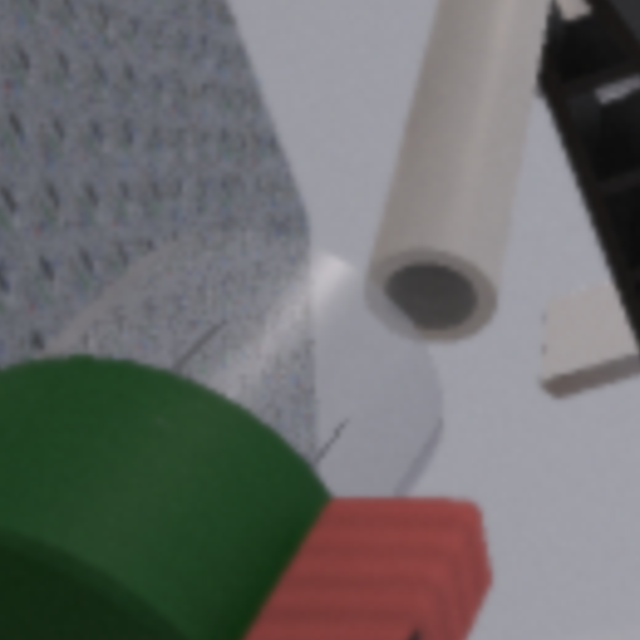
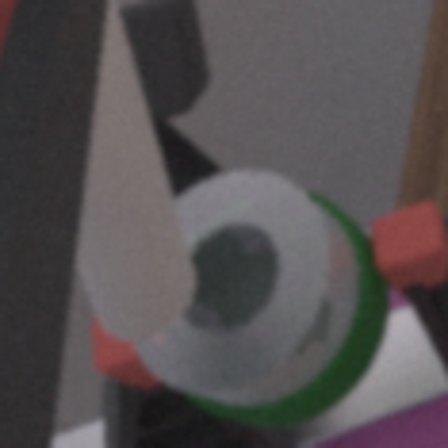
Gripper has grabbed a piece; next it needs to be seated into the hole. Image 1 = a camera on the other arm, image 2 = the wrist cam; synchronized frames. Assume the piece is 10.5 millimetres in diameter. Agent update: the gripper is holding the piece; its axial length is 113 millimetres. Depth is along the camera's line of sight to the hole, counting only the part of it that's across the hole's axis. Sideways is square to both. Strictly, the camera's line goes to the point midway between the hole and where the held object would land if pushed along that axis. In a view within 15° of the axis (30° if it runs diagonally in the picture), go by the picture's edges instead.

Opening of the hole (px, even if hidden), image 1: (274, 382)
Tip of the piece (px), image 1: (430, 297)
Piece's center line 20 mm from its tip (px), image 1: (463, 147)
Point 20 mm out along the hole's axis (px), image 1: (380, 253)
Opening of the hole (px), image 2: (228, 277)
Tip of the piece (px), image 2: (146, 292)
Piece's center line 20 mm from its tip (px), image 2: (117, 208)
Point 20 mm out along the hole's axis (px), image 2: (180, 250)
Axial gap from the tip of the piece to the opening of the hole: 1.7 cm
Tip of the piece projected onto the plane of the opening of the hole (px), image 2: (191, 312)
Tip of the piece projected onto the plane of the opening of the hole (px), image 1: (344, 413)

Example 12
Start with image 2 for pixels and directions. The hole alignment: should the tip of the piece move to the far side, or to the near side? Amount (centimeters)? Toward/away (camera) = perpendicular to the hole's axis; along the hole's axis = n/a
Near side, 0.2 cm

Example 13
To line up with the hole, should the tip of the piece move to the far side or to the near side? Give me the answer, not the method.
Near side

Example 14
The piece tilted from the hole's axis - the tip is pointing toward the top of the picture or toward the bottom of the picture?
Down

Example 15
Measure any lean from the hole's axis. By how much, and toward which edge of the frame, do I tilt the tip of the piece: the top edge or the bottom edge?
16.4° toward the top edge

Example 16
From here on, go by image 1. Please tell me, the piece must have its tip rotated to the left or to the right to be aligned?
To the left.

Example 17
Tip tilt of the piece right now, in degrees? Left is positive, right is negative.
-16.1°
